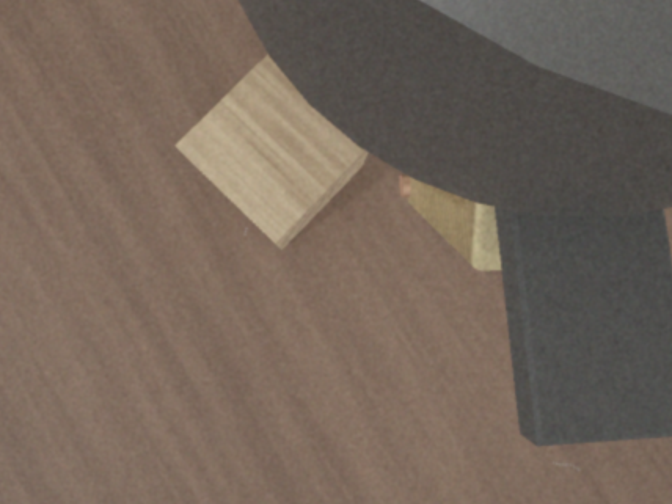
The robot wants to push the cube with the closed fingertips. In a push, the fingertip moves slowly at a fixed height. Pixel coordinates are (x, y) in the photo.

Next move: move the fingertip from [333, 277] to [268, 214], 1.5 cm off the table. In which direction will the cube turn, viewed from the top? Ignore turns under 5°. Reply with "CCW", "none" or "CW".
CW
